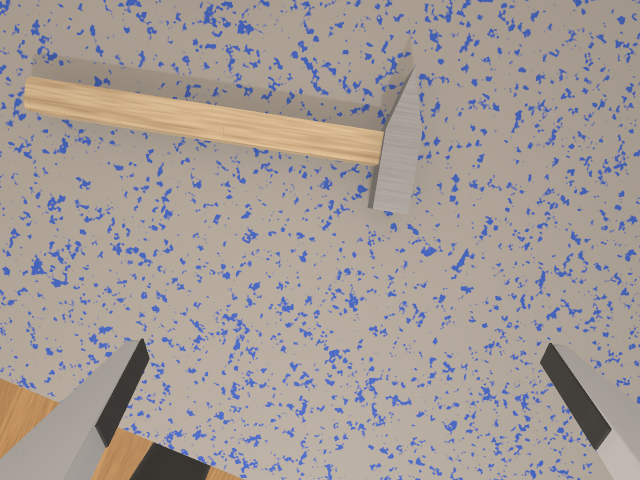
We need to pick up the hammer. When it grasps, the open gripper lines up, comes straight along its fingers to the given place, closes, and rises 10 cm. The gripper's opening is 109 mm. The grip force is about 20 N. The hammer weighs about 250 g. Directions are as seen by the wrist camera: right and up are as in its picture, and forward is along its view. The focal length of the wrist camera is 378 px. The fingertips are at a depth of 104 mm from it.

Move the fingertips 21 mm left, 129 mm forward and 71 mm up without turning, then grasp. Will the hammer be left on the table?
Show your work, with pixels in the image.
Open fingertips: [208, 171] and [386, 175]
Their height above the table: 3 mm
Way in: a finger hits the hammer at [391, 195].
Answer: Yes.

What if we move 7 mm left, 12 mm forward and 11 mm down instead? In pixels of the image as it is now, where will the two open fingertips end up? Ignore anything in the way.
[142, 373] and [499, 376]

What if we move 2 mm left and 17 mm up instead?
[139, 287] and [536, 292]

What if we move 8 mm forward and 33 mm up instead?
[158, 227] and [528, 233]
